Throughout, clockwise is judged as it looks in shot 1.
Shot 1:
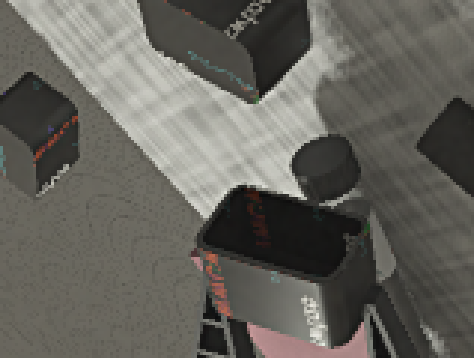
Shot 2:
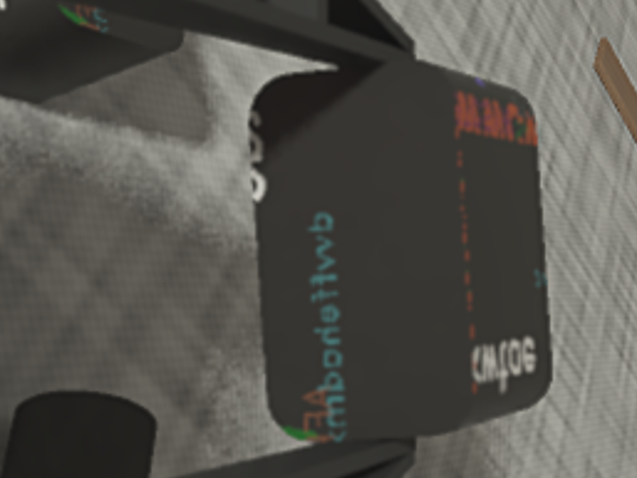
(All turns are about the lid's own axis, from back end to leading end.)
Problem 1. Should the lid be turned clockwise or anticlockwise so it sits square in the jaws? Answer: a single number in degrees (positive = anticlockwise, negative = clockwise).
4

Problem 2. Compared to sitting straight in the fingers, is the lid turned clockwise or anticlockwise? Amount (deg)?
clockwise, 4 deg

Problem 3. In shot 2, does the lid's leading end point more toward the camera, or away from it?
away
